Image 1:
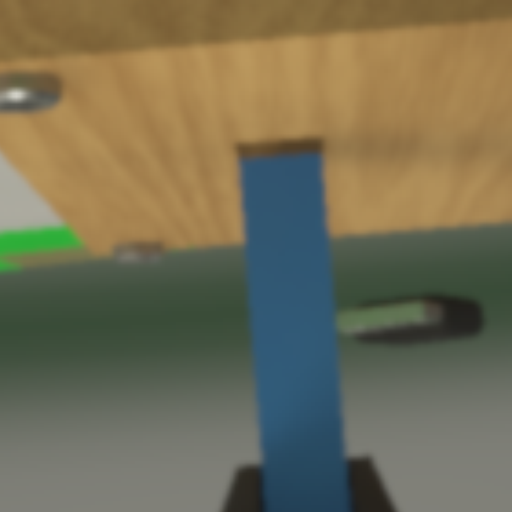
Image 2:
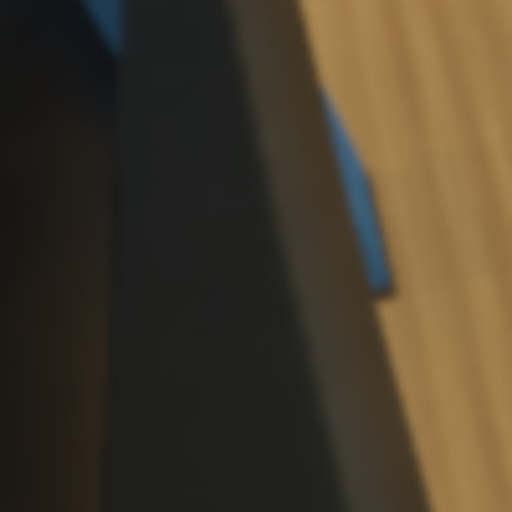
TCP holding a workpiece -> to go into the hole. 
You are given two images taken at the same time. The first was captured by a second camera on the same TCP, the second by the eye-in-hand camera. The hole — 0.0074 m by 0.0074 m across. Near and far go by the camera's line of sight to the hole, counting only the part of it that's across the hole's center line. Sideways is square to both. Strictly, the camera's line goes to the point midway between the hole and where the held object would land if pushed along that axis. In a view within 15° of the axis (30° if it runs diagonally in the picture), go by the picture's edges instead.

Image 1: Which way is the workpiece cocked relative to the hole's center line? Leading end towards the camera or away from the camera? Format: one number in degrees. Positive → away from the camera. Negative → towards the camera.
0
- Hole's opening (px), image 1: [280, 148]
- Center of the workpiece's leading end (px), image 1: [281, 163]
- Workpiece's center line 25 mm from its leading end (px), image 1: [303, 456]
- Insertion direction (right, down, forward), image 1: [-0.08, -1.00, 0.02]
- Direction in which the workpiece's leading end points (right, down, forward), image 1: [-0.08, -1.00, 0.02]
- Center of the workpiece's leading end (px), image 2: [315, 241]
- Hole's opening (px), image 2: [320, 251]
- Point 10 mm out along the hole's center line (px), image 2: [272, 159]
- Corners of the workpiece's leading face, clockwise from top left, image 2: [244, 200], [362, 165], [389, 284], [266, 320]
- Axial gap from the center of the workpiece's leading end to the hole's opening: 1.3 mm
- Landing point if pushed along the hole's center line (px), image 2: [321, 253]
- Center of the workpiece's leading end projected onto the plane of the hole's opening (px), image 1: [280, 147]
